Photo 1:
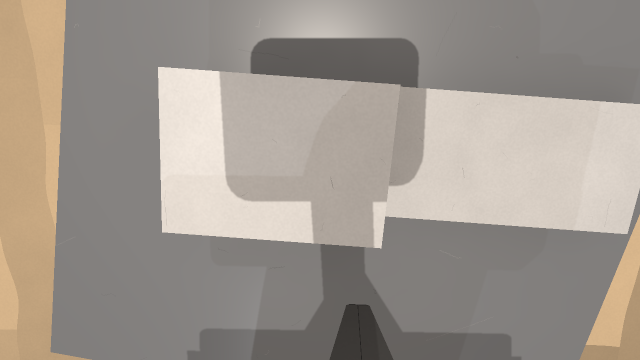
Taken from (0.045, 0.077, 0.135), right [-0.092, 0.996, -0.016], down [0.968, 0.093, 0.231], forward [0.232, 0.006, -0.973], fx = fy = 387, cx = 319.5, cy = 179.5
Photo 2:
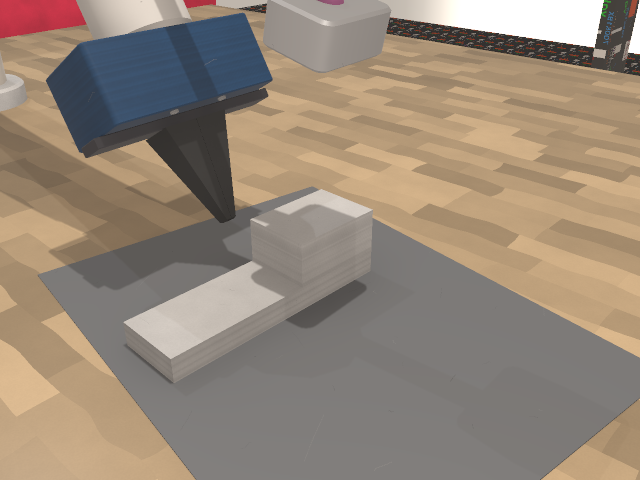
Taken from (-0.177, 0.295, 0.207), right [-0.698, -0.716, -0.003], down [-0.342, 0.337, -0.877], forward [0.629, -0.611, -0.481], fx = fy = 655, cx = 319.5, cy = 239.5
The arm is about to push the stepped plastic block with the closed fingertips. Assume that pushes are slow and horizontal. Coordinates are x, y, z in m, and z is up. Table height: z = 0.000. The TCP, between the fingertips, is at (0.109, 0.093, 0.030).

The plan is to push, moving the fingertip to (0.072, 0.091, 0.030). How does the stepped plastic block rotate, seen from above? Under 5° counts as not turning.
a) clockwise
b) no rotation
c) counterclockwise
b

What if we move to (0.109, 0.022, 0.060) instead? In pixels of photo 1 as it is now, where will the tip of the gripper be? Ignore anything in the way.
(52, 353)

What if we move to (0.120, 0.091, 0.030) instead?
(348, 342)

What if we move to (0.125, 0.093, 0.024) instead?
(349, 344)
